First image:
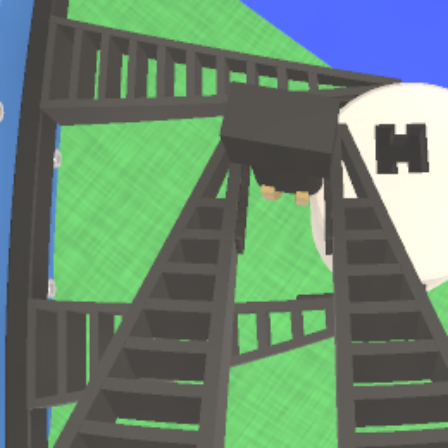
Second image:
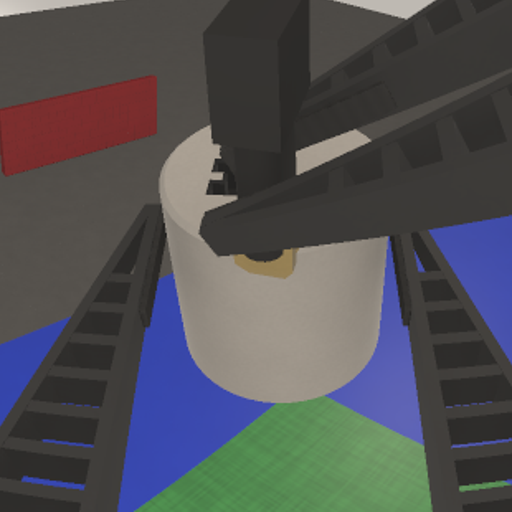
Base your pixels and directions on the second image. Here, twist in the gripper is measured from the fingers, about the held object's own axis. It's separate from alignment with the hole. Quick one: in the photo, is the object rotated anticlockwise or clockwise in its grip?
It's rotated clockwise in its grip.
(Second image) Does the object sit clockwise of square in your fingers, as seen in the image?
Yes
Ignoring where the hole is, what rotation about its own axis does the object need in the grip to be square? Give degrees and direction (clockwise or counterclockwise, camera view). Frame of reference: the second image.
10° counterclockwise
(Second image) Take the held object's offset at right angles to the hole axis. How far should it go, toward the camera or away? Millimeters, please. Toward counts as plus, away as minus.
-23.2 mm
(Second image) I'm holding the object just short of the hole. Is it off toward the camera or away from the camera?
It's off toward the camera.
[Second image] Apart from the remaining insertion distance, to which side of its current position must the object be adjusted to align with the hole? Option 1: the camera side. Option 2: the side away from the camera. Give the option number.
2
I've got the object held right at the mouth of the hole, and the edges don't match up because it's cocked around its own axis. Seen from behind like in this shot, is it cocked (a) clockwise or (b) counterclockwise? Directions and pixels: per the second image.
a
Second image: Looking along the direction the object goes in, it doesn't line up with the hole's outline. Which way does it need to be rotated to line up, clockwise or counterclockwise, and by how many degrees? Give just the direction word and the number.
counterclockwise 10
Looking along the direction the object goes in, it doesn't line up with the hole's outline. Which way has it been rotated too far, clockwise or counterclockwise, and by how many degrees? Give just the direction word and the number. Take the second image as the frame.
clockwise 10
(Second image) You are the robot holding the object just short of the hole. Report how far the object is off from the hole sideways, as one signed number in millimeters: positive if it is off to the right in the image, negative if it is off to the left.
+4.2 mm
